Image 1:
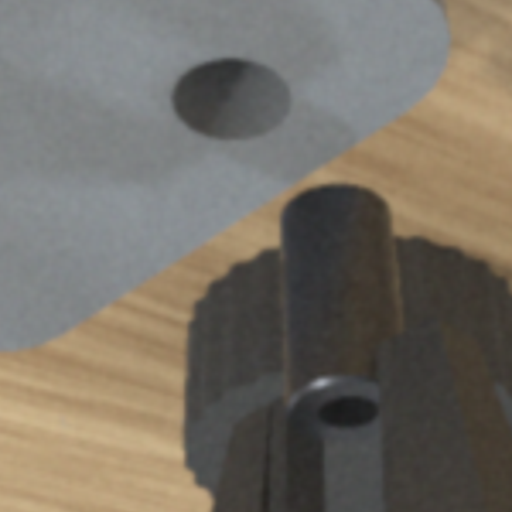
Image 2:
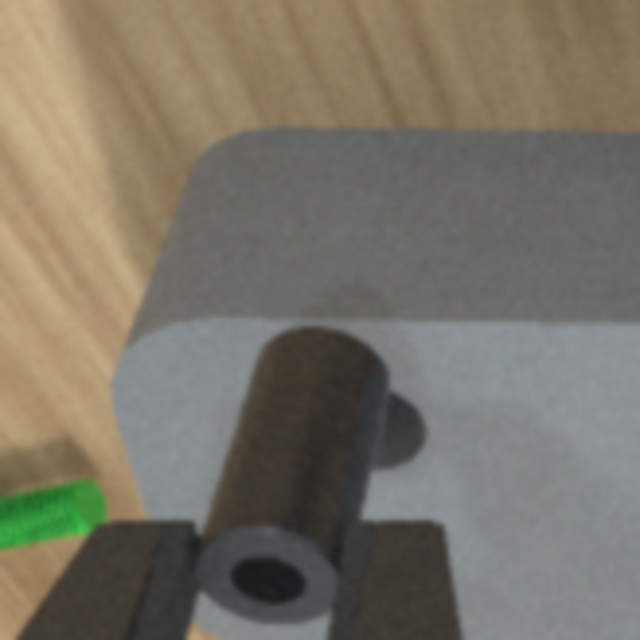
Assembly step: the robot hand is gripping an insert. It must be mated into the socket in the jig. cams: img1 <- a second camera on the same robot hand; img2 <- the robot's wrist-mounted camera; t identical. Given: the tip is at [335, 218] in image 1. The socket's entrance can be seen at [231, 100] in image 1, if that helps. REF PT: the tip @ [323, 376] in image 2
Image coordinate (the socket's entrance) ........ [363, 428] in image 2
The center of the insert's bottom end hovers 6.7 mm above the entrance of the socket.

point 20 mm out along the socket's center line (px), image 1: [228, 286]
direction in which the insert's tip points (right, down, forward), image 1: [-0.04, -0.76, 0.65]
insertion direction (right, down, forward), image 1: [-0.02, -0.76, 0.65]
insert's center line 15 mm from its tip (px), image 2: [283, 525]
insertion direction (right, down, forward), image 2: [0.01, -0.69, 0.73]
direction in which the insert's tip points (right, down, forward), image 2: [0.03, -0.68, 0.74]
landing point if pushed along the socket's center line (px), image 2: [338, 317]
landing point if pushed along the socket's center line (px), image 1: [333, 162]
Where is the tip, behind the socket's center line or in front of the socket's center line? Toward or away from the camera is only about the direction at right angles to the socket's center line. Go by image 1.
behind
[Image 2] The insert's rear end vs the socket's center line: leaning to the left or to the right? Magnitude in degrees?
left, 1°
